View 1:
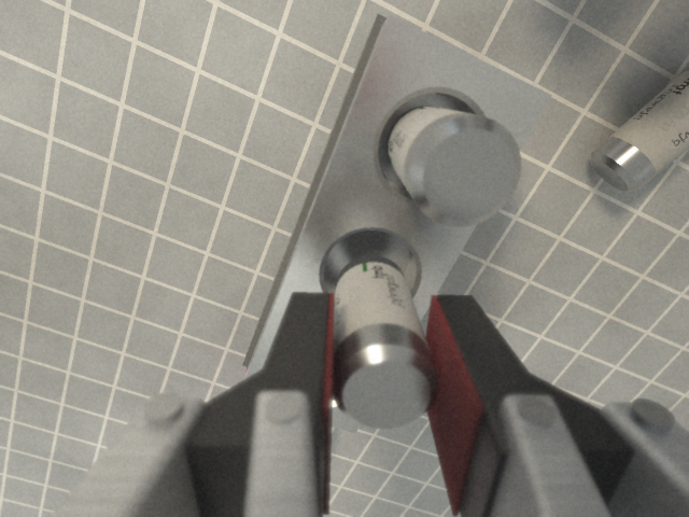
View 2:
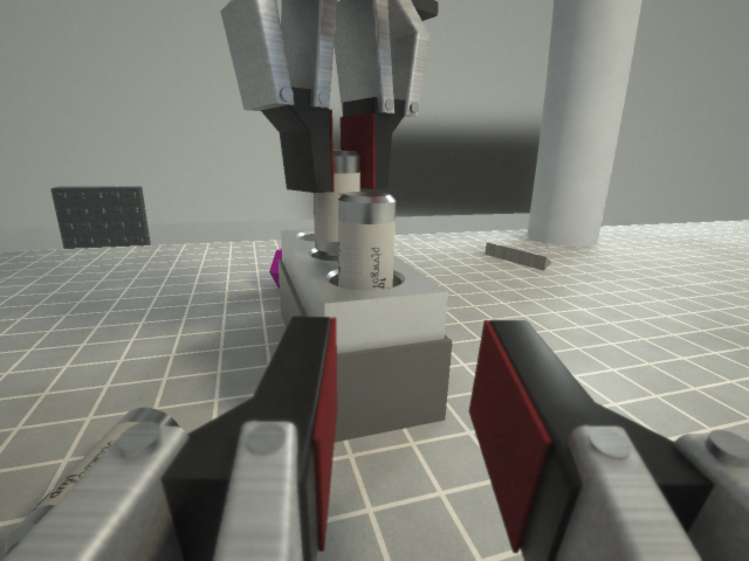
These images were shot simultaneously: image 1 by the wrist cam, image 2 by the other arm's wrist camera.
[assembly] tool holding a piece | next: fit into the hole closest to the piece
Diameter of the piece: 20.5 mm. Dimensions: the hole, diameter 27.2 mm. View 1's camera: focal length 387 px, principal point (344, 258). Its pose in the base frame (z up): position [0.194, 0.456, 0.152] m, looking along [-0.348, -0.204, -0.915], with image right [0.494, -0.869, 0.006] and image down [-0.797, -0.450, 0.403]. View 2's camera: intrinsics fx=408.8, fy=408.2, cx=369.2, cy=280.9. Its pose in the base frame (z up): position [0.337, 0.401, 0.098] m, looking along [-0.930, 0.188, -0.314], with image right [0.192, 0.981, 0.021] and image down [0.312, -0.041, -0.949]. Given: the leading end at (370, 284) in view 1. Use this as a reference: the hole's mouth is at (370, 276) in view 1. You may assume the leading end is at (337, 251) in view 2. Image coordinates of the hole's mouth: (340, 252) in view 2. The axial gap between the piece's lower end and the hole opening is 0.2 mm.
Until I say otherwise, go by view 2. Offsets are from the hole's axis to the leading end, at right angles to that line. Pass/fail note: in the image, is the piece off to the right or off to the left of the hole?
Off to the left

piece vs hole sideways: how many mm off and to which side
2 mm, left

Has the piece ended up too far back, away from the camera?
Yes

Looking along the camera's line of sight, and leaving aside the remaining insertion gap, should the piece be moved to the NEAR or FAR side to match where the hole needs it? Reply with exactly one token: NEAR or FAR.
NEAR
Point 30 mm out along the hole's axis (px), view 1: (379, 337)
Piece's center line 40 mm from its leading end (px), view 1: (384, 378)
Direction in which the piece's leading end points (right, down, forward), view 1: [-0.01, -0.40, 0.92]
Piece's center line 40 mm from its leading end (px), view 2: (336, 162)
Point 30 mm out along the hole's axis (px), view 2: (340, 186)
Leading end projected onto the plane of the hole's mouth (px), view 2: (337, 251)
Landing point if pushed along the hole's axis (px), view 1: (370, 284)
